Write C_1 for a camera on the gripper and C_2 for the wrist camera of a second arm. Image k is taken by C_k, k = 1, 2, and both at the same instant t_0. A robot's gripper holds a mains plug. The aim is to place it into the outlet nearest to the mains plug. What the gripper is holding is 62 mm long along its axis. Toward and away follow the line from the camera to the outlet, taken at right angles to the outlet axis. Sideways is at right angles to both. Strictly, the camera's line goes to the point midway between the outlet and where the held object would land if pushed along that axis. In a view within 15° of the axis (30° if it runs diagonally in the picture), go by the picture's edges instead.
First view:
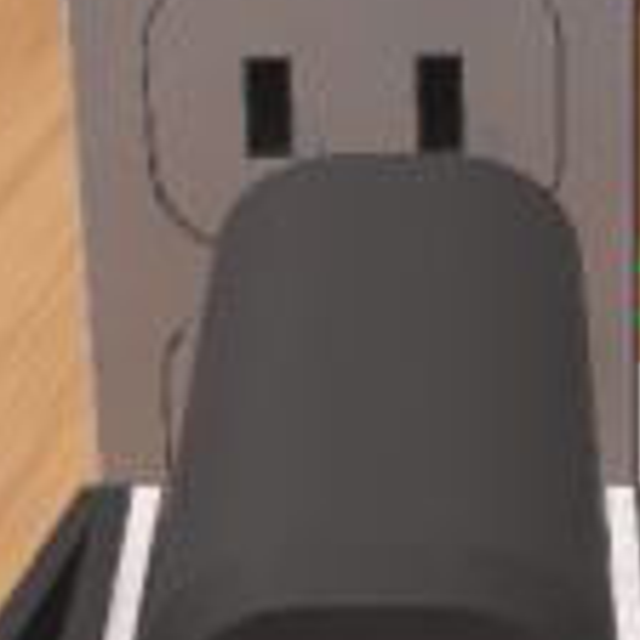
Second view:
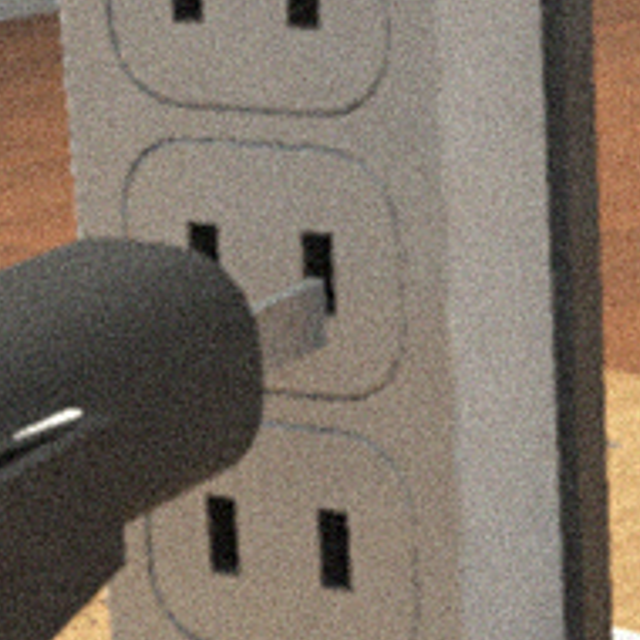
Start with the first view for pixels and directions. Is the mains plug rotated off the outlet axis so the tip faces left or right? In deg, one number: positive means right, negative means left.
+1

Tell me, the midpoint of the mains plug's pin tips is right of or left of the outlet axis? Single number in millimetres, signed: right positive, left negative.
+3.8

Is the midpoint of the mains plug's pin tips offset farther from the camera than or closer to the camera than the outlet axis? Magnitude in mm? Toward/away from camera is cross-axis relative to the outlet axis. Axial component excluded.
1.3 mm farther

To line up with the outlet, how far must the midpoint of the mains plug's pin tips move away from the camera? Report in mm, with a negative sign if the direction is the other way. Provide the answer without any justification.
-1.3

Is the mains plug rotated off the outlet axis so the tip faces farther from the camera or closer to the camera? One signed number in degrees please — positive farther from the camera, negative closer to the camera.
0
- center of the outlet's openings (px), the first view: [354, 106]
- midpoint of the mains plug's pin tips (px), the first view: [404, 162]
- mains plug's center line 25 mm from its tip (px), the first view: [395, 349]
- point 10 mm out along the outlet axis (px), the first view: [350, 169]
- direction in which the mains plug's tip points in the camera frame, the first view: [0.00, -0.30, 0.95]
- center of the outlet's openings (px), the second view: [261, 269]
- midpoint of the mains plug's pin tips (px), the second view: [261, 303]
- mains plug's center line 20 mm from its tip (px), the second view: [138, 360]
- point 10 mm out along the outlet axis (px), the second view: [204, 295]
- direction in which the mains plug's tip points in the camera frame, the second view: [0.42, -0.24, 0.88]
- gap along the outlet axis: 6.2 mm
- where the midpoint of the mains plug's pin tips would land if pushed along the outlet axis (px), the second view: [295, 287]
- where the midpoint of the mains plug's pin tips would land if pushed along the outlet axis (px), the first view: [405, 123]

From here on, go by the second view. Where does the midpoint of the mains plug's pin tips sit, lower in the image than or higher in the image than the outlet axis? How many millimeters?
3.0 mm lower

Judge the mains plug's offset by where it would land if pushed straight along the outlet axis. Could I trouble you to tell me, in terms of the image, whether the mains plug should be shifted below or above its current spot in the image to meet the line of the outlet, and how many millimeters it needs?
Above, 3.0 mm
